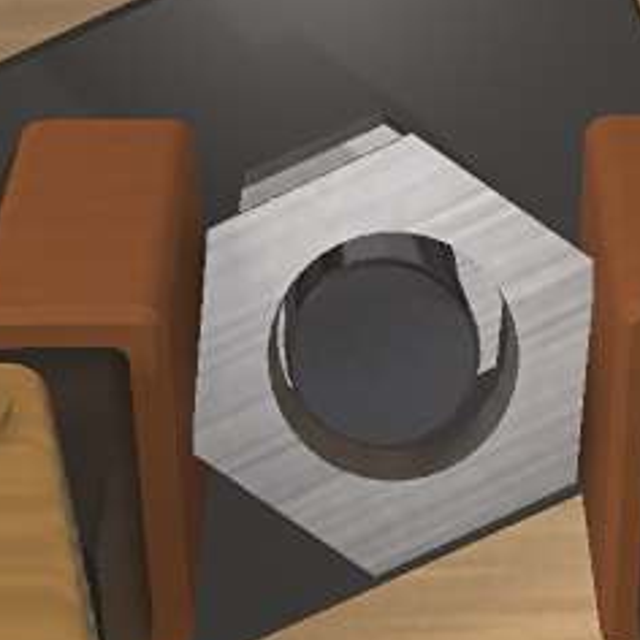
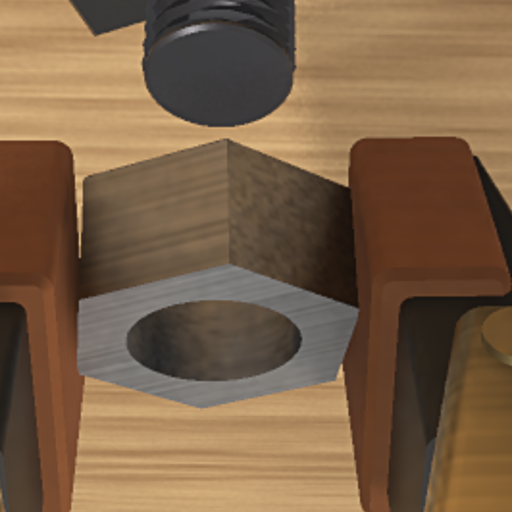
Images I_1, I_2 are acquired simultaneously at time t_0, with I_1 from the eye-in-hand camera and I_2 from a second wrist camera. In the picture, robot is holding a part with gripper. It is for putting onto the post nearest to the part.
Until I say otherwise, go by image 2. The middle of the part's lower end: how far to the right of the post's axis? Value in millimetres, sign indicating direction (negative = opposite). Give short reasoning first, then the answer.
Leading end at (212, 220), post at (218, 80)
Gap along the axis ≈ 9.1 mm
Pushed straight on, it lands at (216, 110)
Its miss has a component of 1.1 px to the left
Scale that way ≈ 15.49 px/mm
Offset = 1.1 / 15.49 = 0.1 mm
So: -0.1
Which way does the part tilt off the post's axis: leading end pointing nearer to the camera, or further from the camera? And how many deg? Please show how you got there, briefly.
If it were straight, the part would be seen about 52° from end-on
It's seen about 58° from end-on
Its tail end leans 58 - 52 = 6° further from the camera, so its leading end points nearer to the camera
So: nearer, 6°
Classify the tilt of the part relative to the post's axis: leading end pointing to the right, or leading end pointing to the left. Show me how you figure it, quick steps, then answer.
Leading end at (212, 220)
10 mm back along its center line: (214, 365)
If it were straight, that would be at (207, 356)
The difference has a component of 7.0 px to the right
At about 17.12 px/mm, that's 7.0 / 17.12 = 0.4 mm
Its tail end leans asin(0.4 / 10) = 2° that way, so its leading end points to the left
So: left
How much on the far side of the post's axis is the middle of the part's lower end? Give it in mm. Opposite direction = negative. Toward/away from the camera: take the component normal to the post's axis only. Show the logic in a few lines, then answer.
Image 2: leading end at (212, 220), post at (218, 80)
Image 1: leading end at (393, 336), post at (383, 356)
Let g be the gap along the axis, d the offset away from image 2's camera, and s the offset to the right in image 2
s ≈ -0.1 mm
In image 2 it looks 8.6 mm out along the axis: 0.73 g + 0.68 d = 8.6
In image 1 it looks -0.8 mm out along the axis: 0.21 g - 0.96 d - 0.18 s = -0.8
Solving: g = 9.1 mm, d = 2.8 mm
So: +2.8
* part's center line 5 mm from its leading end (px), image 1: (393, 348)
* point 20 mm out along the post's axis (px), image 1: (401, 459)
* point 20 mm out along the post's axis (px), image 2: (209, 342)
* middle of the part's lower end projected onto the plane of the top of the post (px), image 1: (385, 299)
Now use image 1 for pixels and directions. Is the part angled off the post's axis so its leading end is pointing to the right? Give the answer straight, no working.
yes
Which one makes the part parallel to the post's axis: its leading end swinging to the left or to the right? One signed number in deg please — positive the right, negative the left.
-2
